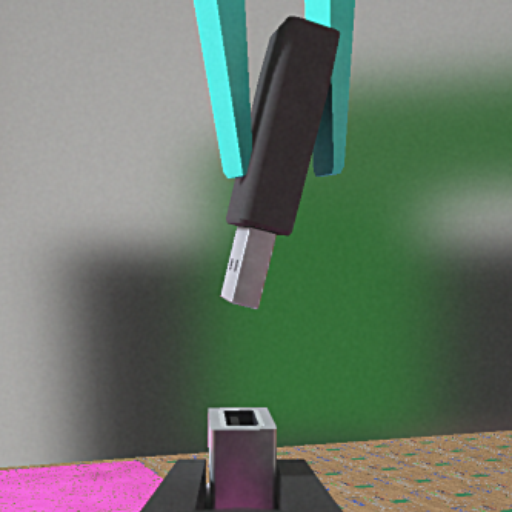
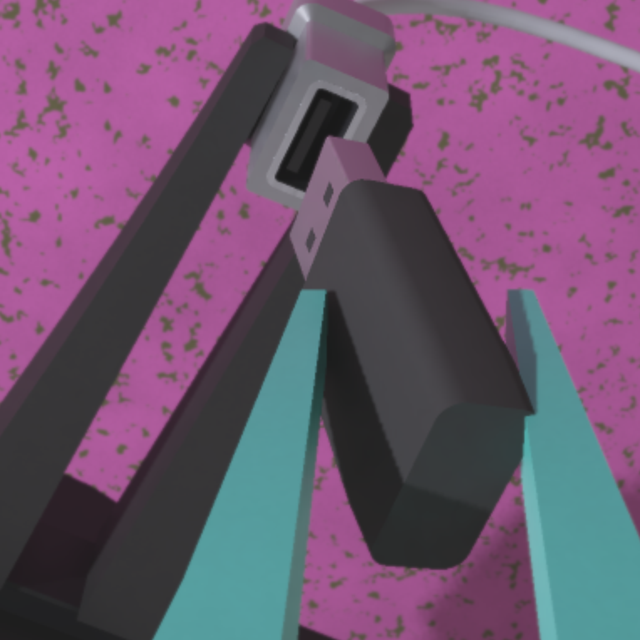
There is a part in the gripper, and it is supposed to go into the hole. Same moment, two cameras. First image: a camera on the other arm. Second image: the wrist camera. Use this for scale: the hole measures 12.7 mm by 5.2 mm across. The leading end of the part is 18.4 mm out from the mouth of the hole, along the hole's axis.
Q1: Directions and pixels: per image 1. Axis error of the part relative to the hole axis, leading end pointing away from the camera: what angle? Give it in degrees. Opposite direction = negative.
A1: -1
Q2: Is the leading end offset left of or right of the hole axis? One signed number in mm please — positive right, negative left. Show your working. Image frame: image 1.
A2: Leading end at (238, 303), hole at (240, 417)
Gap along the axis ≈ 18.4 mm
Pushed straight in, it lands at (238, 413)
Its miss has a component of 1.7 px left
Scale that way ≈ 6.0 px/mm
Offset = 1.7 / 6.0 = 0.3 mm
Answer: -0.3
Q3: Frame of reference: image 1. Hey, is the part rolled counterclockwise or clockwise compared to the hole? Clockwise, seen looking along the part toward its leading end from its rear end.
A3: Counterclockwise
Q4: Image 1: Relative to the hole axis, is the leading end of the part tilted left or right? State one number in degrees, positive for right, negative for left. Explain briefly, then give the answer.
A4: Leading end at (238, 303)
30 mm back along its center line: (284, 112)
If it were straight, that would be at (238, 105)
The difference has a component of 46.8 px right
At about 6.46 px/mm, that's 46.8 / 6.46 = 7.2 mm
Its rear end leans asin(7.2 / 30) = 14° that way, so its leading end points left
Answer: -14
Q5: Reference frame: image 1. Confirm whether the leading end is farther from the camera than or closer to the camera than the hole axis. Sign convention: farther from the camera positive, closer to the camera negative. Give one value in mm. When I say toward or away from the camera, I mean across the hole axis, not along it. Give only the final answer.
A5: 3.5
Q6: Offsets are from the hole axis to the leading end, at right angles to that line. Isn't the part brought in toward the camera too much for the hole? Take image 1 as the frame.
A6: No
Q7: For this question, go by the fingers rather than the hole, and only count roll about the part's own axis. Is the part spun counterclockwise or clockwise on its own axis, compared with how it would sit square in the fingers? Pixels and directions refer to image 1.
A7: Clockwise
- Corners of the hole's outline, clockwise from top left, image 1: (223, 410), (253, 410), (259, 425), (226, 426)
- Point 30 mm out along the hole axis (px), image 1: (240, 228)
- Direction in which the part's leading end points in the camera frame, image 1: [-0.24, 0.95, 0.22]
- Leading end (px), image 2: (328, 189)
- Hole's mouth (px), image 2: (315, 142)
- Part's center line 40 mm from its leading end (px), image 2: (447, 478)
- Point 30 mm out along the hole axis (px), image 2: (312, 277)
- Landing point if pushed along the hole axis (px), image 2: (328, 115)
